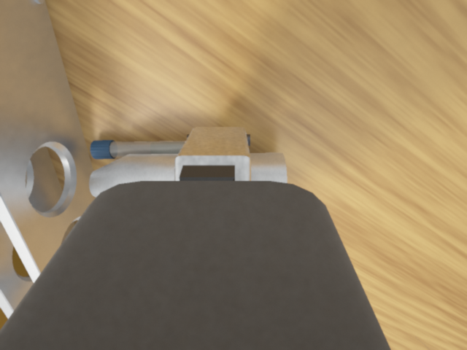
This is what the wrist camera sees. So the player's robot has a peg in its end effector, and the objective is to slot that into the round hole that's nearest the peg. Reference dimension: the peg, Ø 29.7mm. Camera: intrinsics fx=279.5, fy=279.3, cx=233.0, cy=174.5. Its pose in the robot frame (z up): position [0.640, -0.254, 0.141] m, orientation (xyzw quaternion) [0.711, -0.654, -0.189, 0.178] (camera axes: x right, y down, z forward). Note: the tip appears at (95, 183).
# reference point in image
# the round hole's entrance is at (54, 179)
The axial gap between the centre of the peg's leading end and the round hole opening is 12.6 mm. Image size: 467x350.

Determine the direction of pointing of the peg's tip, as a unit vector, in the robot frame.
[-0.08, 1.00, 0.04]
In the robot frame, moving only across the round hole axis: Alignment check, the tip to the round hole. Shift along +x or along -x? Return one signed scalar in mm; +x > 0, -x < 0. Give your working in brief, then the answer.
Move down in the image ≈ -1.6 mm, along [-0.84, -0.06, 0.53]
Move farther from the camera ≈ -13.4 mm, along [-0.53, -0.04, -0.85]
x: -1.6 × -0.84 + -13.4 × -0.53 = 8.4 mm
=> 8.4
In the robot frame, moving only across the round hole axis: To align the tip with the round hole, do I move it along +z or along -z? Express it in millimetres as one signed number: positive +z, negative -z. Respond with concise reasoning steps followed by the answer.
Move down in the image ≈ -1.6 mm, along [-0.84, -0.06, 0.53]
Move farther from the camera ≈ -13.4 mm, along [-0.53, -0.04, -0.85]
z: -1.6 × 0.53 + -13.4 × -0.85 = 10.5 mm
=> 10.5
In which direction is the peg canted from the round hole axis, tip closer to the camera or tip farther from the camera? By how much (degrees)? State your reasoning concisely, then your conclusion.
If it were straight, the peg would be seen about 62° from end-on
It's seen about 63° from end-on
Its rear end leans 63 - 62 = 1° farther from the camera, so its tip points closer to the camera
=> 1° closer
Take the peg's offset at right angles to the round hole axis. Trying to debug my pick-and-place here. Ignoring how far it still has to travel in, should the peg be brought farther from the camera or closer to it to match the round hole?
Closer
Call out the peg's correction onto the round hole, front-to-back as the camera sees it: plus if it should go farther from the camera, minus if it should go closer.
-13.4 mm
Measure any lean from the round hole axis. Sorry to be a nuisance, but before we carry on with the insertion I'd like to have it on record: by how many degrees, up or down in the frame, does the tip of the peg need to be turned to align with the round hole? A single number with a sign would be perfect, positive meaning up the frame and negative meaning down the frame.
+2°
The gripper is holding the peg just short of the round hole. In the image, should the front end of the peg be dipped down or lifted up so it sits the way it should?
up
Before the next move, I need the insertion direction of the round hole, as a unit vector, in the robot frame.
[-0.07, 1.00, 0.00]
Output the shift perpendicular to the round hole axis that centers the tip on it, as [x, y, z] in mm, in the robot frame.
[8.4, 0.6, 10.5]
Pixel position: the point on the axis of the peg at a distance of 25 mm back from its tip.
(144, 183)
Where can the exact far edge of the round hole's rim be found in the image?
(74, 180)
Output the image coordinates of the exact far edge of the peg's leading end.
(102, 183)
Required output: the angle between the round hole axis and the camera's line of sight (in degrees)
56
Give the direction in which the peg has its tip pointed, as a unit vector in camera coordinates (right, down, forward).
[-1.00, 0.01, 0.01]
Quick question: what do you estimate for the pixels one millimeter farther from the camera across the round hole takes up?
1.4
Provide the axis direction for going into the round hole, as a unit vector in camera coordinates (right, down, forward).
[-1.00, -0.02, 0.03]
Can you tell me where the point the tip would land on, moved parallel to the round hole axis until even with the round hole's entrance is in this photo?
(71, 183)
